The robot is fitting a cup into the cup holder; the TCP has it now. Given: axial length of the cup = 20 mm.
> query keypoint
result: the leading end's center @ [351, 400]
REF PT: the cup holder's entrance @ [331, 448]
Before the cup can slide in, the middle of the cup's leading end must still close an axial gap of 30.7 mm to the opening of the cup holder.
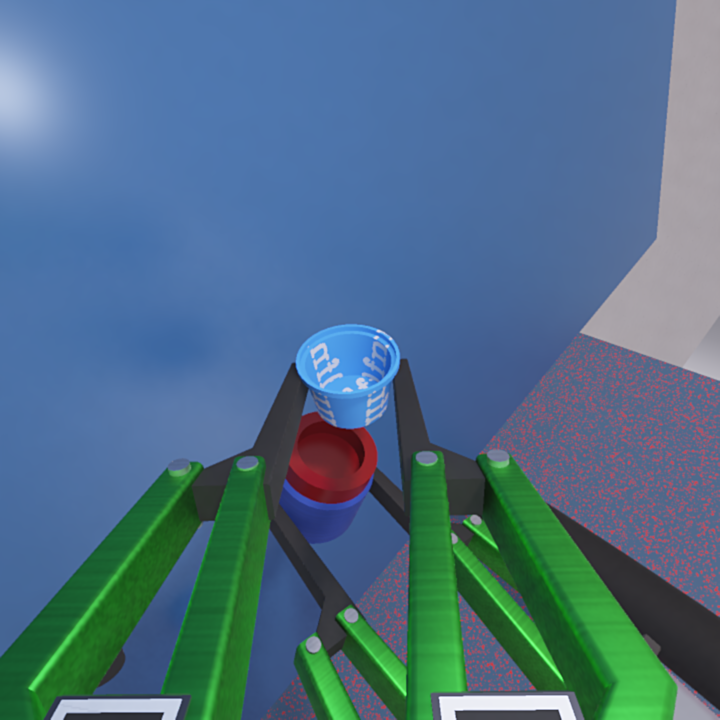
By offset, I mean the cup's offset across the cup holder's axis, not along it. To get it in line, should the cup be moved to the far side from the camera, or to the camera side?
To the far side from the camera, 2 mm.

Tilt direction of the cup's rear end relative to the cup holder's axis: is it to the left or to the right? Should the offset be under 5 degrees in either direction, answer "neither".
Left

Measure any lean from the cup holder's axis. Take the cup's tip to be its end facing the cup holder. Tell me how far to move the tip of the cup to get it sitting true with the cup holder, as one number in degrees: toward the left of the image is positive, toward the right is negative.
18.1°

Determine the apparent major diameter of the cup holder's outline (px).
69 px

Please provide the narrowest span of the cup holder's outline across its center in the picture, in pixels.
55 px

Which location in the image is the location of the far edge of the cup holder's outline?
[341, 423]

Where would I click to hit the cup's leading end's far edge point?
[360, 375]

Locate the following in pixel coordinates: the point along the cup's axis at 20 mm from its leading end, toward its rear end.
[347, 357]

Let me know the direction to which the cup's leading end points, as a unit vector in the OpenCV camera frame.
[0.05, 0.74, 0.67]

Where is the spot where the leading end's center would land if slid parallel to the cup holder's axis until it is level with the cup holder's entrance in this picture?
[331, 452]

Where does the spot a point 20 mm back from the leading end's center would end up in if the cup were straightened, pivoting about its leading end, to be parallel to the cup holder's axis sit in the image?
[368, 359]
